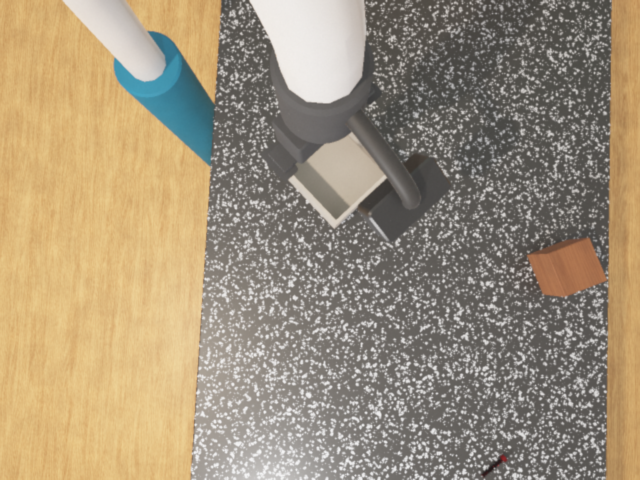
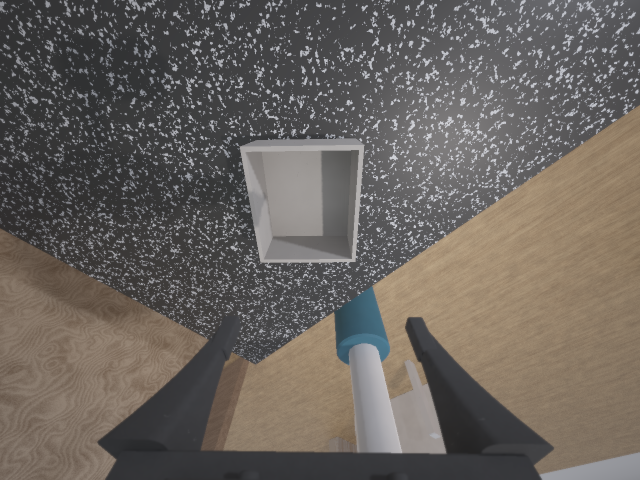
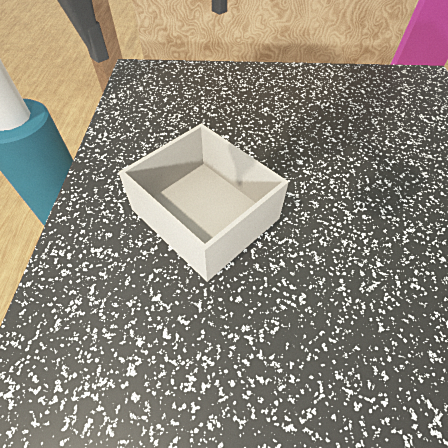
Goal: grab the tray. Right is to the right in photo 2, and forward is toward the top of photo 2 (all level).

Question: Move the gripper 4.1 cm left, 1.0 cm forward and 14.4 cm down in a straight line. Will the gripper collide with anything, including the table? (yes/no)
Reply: no
